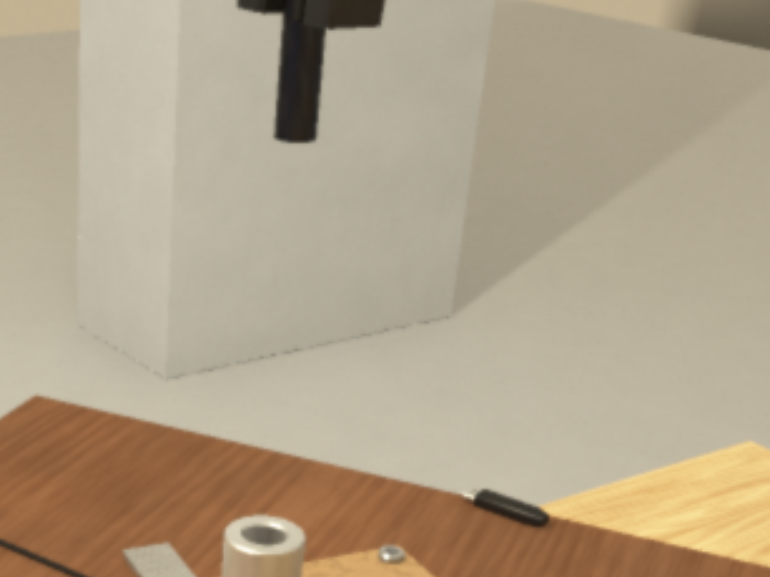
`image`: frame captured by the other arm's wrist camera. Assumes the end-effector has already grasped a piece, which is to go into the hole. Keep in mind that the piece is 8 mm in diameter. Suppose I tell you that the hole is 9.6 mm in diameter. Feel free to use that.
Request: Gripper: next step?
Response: It's lined up and straight, so guide it straight in.

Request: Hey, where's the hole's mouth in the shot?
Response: (264, 533)

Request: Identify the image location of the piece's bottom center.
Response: (295, 137)

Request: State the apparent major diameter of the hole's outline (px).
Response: 44 px

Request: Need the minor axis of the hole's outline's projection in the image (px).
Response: 21 px

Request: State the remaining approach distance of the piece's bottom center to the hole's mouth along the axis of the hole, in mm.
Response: 84 mm

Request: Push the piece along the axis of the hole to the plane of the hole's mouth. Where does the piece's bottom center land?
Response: (264, 533)

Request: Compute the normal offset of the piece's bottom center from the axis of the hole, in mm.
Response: 0 mm
